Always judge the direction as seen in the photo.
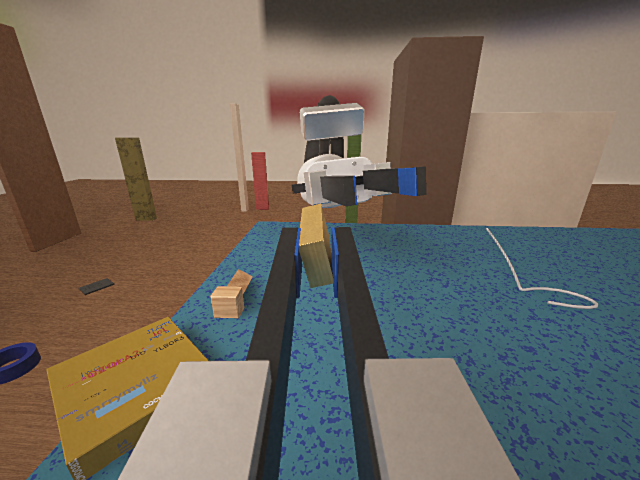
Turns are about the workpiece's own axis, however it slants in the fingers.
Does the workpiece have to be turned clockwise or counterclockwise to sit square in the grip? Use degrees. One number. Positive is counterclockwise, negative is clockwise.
-13
